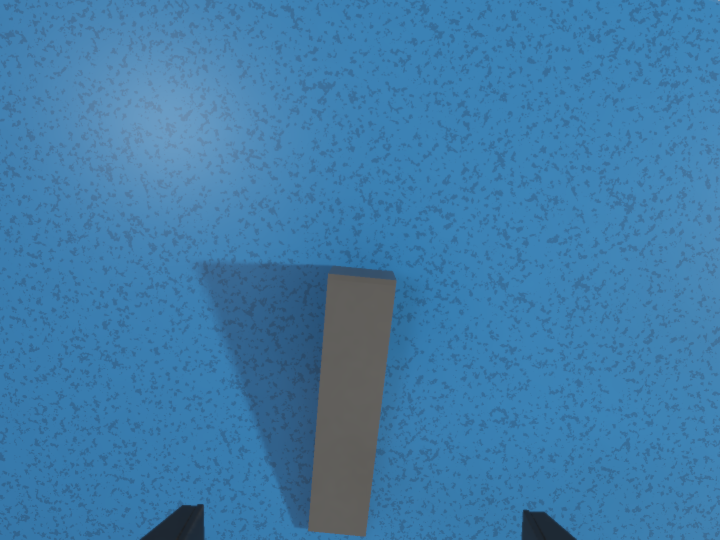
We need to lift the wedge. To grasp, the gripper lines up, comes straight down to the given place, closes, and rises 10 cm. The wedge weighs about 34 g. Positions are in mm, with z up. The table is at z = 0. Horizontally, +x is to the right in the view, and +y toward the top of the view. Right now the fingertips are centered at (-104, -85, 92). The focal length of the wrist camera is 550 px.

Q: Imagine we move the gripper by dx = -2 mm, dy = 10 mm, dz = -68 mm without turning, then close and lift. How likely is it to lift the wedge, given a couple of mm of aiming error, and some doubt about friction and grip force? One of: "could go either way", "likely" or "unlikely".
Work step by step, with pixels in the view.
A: Open fingertips: (252, 385) and (462, 389)
Their height above the table: 24 mm
Way in: clear.
Between the pads: nothing. They close 6 mm short of it.
Answer: unlikely
